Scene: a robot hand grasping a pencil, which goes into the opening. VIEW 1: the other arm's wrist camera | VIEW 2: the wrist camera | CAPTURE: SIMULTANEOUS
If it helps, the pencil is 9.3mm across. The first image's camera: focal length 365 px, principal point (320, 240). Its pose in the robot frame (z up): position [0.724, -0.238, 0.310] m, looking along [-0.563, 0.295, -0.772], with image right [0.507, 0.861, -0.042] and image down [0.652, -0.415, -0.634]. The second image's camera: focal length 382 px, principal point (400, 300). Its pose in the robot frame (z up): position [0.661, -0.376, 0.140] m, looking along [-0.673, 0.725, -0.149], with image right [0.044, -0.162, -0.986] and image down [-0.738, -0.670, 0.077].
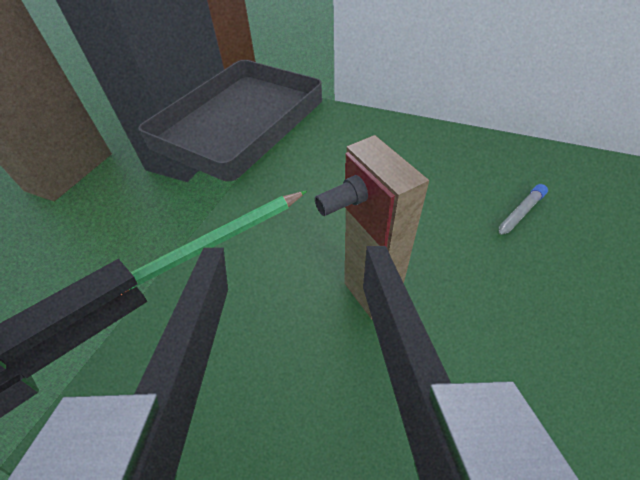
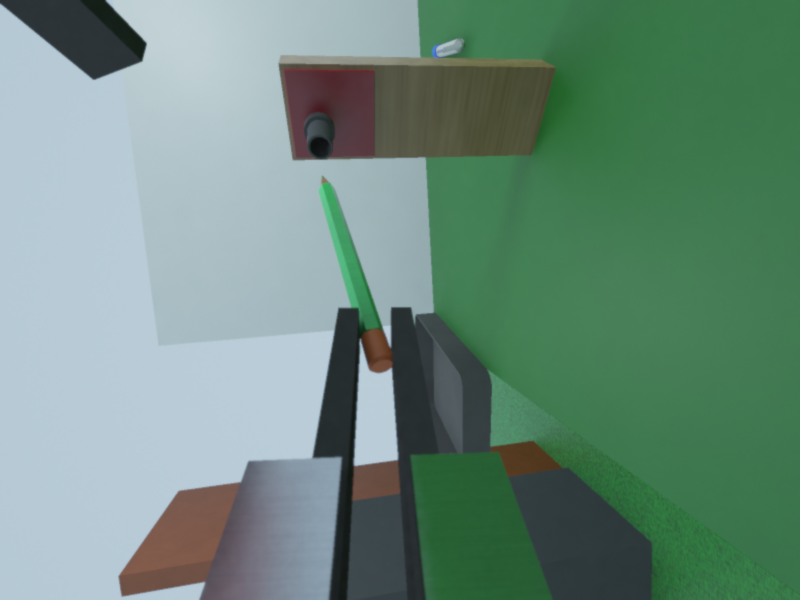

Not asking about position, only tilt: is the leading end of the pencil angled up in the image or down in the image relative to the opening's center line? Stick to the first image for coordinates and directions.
up
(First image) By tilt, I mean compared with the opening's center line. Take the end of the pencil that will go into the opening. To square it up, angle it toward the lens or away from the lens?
Away from the lens
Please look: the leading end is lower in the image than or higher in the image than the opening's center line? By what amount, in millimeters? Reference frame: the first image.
12 mm higher
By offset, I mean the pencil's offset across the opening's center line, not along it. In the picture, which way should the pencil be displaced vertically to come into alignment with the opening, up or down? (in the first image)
Down
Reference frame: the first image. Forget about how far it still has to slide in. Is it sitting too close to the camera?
No
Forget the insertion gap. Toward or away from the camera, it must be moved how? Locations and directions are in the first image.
Toward the camera
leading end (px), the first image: (306, 191)
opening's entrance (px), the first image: (319, 206)
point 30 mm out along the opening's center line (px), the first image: (277, 225)
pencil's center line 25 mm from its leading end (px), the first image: (272, 208)
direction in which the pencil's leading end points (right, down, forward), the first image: [0.87, -0.47, 0.18]
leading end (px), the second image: (322, 176)
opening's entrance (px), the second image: (320, 147)
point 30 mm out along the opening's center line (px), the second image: (320, 170)
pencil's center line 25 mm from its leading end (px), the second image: (329, 198)
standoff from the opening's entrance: 0 mm
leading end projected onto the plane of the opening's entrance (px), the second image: (322, 176)
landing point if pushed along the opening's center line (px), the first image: (306, 191)
